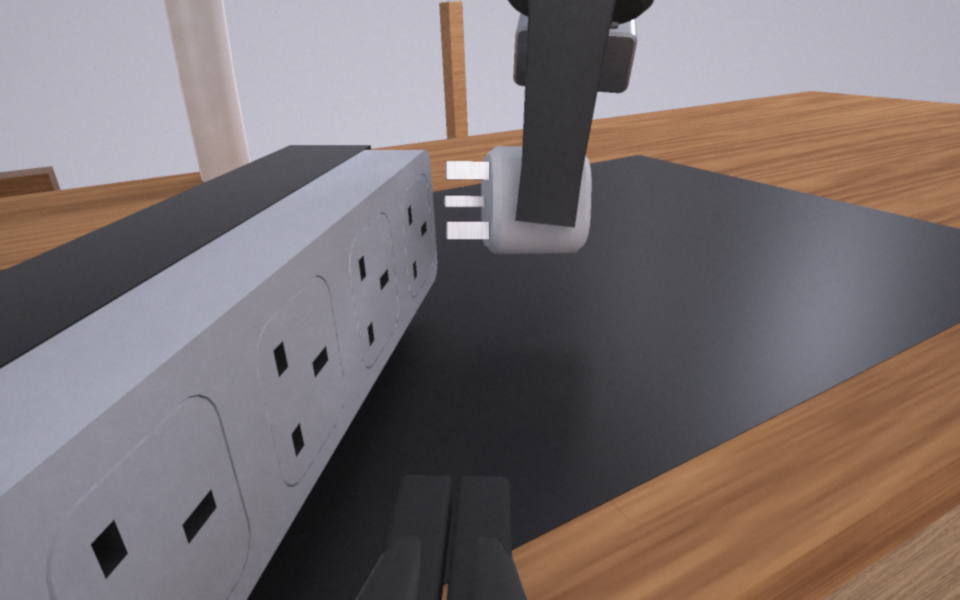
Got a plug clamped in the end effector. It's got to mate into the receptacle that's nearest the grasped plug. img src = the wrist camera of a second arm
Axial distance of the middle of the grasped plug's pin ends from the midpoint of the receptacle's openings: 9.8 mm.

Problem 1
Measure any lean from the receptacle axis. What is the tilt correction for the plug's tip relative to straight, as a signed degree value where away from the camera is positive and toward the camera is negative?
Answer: +16°

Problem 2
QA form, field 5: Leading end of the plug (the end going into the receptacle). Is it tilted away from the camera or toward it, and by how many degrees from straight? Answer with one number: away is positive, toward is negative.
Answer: -16°

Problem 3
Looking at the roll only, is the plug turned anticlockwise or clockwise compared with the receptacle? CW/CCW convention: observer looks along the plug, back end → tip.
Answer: clockwise

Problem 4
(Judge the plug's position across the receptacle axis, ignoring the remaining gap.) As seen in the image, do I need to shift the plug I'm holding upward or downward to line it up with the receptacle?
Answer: downward

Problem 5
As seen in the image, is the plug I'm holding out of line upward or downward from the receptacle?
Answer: upward

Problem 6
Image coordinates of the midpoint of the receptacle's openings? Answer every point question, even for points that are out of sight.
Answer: x=419, y=235

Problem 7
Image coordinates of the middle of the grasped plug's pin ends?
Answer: x=444, y=201

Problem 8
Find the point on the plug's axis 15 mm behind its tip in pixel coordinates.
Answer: x=482, y=201

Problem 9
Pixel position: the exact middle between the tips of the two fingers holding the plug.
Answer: x=547, y=222

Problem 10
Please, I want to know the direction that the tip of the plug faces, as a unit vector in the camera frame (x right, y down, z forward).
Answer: [-0.99, 0.01, -0.10]

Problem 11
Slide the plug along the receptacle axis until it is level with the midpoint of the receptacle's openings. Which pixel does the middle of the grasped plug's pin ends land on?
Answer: x=420, y=200
